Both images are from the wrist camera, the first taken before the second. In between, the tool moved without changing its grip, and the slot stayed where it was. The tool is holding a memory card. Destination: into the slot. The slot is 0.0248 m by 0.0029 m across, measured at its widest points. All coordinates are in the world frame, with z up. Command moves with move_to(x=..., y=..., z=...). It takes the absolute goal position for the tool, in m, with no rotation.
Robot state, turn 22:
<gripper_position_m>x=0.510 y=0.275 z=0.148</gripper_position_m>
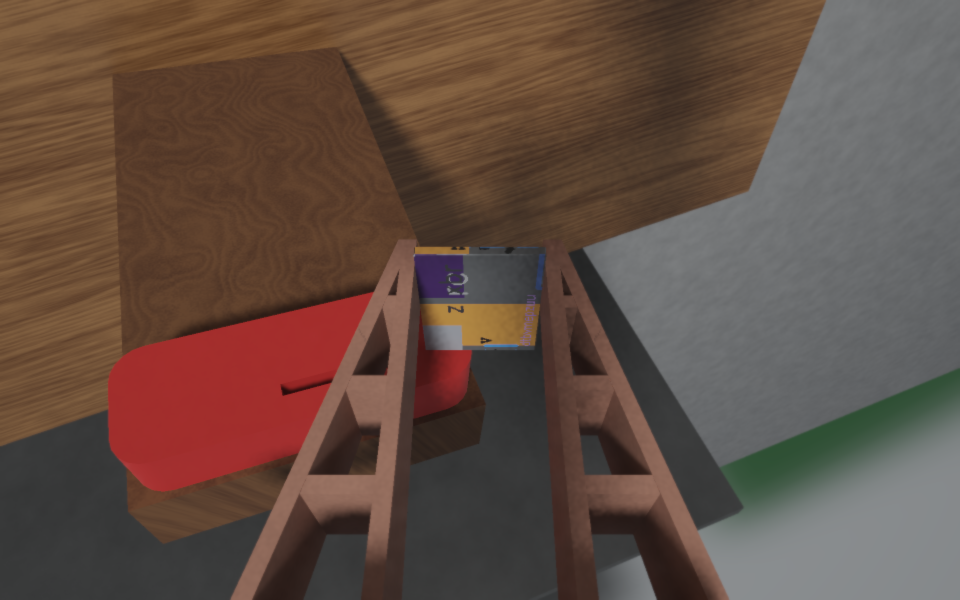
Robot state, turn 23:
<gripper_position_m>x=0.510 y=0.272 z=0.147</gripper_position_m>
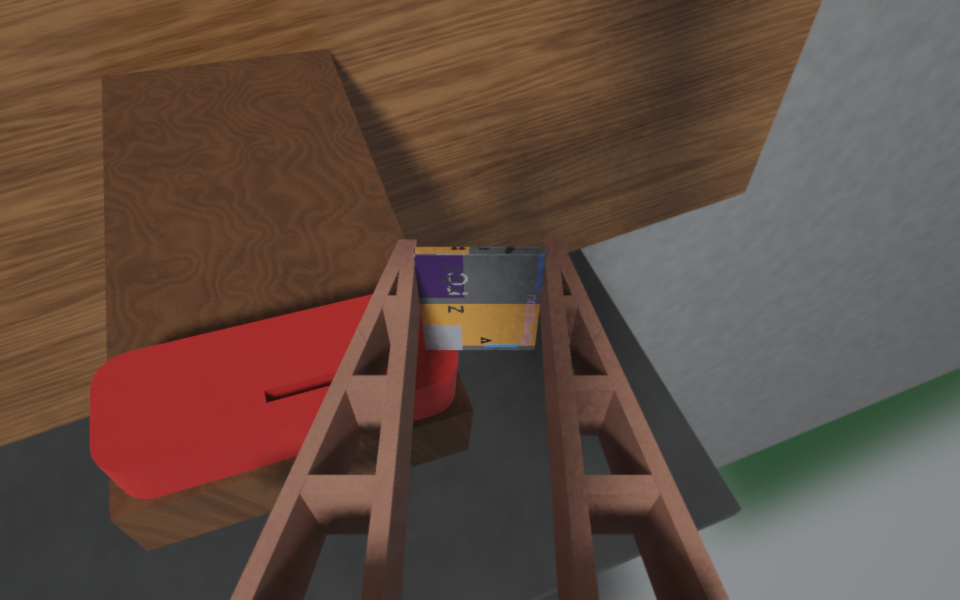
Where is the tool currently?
x=0.510 y=0.272 z=0.147
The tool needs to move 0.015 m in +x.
move_to(x=0.525, y=0.272, z=0.147)
